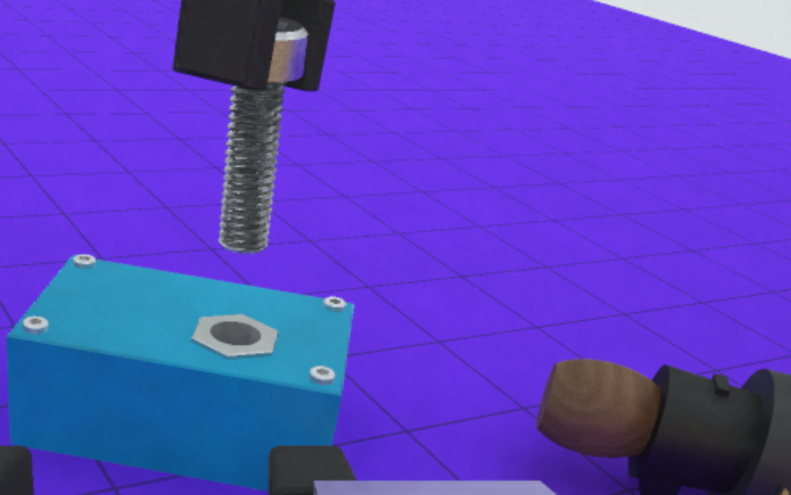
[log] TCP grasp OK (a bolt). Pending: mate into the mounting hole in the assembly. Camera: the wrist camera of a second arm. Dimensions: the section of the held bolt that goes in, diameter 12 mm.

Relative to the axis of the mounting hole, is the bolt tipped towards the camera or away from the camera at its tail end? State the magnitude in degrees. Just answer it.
towards, 2 degrees
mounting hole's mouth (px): (235, 333)
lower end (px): (243, 244)
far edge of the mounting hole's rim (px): (237, 321)
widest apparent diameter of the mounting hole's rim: 52 px
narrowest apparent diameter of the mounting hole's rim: 24 px
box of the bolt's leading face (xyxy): [219, 234, 266, 254]
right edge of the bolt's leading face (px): (266, 247)
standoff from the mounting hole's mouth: 0.025 m
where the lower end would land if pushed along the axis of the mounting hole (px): (232, 336)
